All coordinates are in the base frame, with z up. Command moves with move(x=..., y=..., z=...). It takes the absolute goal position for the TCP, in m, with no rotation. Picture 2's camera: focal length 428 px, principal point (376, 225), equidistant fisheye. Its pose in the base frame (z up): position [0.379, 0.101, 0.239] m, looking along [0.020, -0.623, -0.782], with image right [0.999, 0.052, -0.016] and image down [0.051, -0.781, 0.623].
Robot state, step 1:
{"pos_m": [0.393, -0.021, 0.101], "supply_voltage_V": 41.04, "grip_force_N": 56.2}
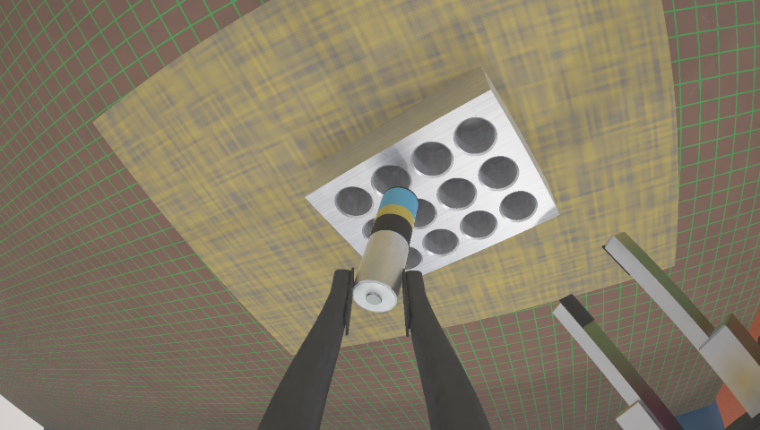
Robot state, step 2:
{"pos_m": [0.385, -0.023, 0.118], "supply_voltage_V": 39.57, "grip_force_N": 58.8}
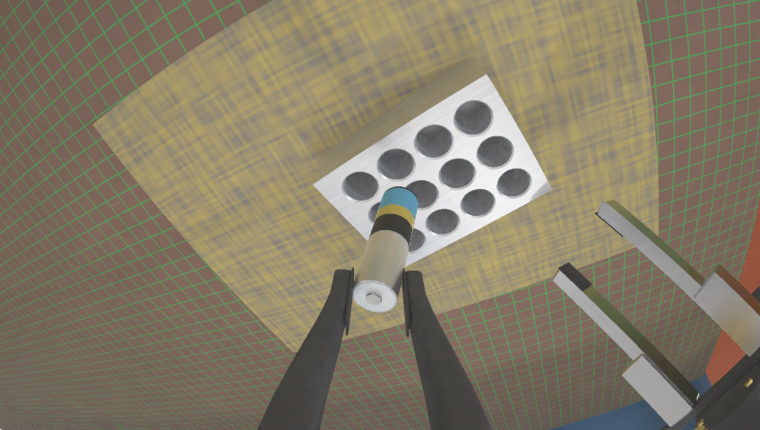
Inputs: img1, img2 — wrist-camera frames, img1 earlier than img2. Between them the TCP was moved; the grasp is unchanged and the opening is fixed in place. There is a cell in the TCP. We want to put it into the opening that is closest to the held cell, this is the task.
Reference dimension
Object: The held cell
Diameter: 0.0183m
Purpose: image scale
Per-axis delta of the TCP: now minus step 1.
[-0.008, -0.002, 0.017]
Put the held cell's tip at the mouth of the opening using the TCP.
move(x=0.383, y=-0.021, z=0.087)
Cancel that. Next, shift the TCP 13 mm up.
move(x=0.385, y=-0.023, z=0.131)
